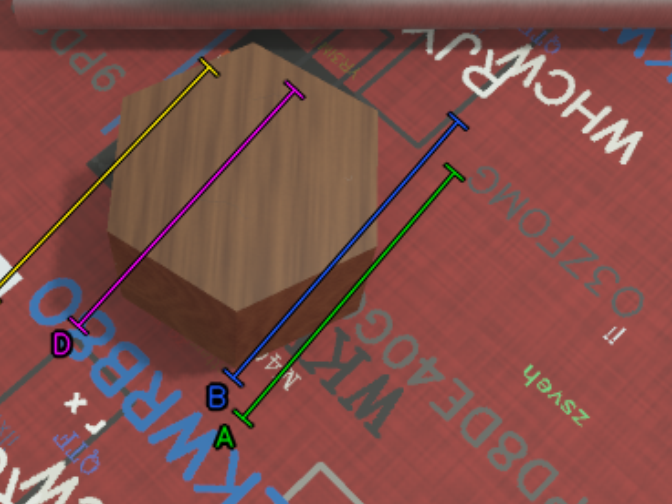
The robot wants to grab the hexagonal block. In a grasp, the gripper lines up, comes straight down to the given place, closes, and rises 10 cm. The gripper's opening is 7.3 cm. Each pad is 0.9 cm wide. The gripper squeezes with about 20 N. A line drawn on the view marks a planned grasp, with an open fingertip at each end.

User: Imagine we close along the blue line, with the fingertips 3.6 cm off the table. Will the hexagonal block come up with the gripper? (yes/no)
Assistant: no
